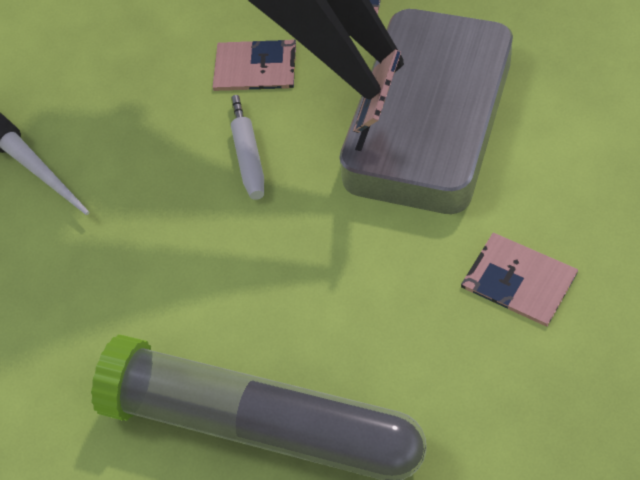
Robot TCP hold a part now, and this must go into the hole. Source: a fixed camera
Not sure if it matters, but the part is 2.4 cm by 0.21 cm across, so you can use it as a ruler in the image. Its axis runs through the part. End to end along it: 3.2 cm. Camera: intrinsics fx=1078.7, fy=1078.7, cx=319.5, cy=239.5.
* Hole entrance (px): (367,124)
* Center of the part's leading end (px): (365,100)
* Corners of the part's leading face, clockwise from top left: (373,68), (379,70), (357,133), (352,131)
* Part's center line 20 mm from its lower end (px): (378,91)
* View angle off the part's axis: 15°
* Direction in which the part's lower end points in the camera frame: [-0.17, 0.03, 0.98]
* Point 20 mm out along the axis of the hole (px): (364,88)
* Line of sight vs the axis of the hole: 40°
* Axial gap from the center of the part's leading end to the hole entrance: 11.7 mm
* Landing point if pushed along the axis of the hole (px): (367,121)
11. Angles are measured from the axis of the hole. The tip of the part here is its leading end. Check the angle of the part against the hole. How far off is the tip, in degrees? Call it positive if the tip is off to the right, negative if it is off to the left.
-13°
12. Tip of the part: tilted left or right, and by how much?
Left by 13°
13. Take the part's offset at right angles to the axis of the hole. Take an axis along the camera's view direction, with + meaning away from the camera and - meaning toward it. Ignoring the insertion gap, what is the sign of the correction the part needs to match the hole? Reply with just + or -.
-
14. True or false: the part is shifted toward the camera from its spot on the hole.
False
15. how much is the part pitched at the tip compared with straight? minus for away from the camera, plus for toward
-33°
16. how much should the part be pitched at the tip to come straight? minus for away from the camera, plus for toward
+33°
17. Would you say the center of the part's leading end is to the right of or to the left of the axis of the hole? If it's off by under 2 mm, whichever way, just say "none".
none
